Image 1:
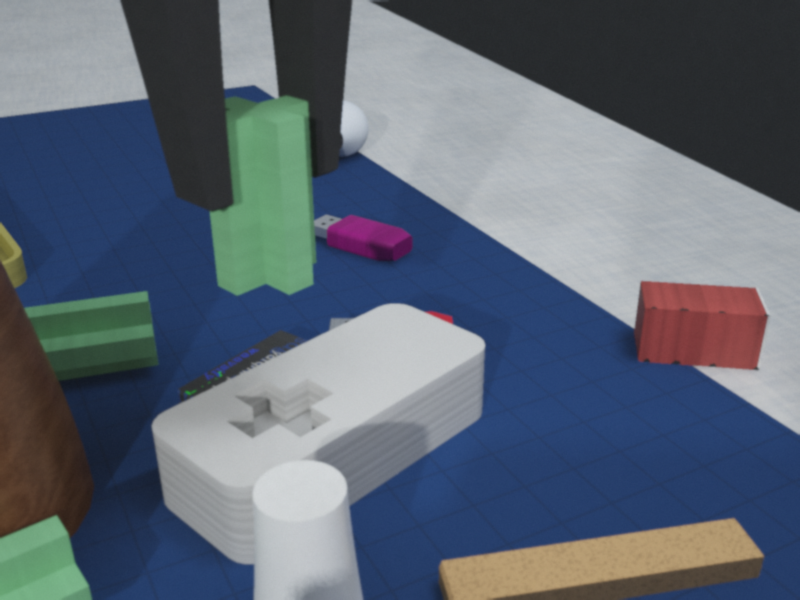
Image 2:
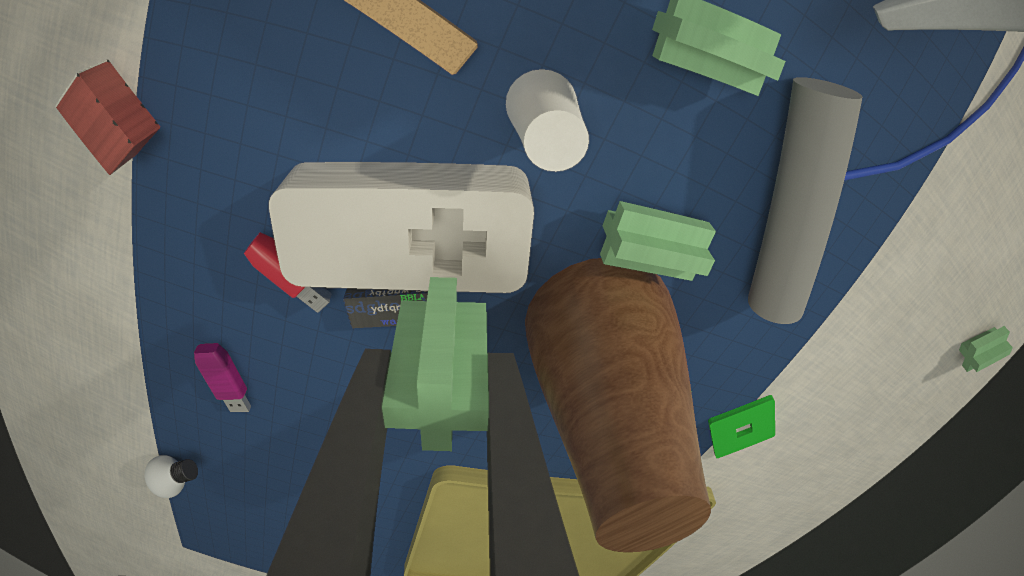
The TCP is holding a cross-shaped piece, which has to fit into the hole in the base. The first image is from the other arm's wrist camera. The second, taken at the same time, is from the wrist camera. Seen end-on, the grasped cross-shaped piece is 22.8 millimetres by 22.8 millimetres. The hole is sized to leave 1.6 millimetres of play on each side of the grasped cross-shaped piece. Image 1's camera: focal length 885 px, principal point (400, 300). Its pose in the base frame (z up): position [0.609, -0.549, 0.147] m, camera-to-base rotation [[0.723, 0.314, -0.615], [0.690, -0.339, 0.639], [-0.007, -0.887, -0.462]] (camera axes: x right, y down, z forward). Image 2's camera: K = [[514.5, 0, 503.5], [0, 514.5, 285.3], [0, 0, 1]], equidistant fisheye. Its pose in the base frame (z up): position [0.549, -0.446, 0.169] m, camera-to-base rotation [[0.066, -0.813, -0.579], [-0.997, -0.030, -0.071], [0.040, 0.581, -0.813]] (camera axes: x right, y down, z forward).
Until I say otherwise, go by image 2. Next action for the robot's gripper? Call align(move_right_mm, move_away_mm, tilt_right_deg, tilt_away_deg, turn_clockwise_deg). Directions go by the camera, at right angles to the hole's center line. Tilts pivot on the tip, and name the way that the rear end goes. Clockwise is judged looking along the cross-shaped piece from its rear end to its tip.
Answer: align(-0.8, 0.5, 0, 0, 0)
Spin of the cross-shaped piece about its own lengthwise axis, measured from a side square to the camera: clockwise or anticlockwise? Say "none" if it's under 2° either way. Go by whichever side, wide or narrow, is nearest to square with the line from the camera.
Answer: anticlockwise
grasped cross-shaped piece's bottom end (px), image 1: (268, 273)
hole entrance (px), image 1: (281, 407)
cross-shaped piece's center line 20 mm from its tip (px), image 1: (261, 190)
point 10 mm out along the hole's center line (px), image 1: (278, 372)
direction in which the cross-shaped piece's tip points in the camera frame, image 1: [0.00, 0.88, 0.47]
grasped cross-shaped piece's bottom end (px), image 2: (443, 312)
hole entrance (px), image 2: (447, 243)
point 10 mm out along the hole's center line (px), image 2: (445, 259)
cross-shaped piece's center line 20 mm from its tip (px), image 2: (439, 363)
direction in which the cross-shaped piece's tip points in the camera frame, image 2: [-0.04, -0.58, 0.82]
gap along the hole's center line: 37.0 mm
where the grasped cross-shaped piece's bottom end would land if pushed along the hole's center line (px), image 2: (449, 242)
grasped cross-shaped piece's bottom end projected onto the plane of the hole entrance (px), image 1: (279, 409)
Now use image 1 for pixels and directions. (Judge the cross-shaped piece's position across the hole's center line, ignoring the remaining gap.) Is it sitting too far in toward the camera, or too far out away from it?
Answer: Too far in toward the camera
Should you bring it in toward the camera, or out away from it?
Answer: Out away from it
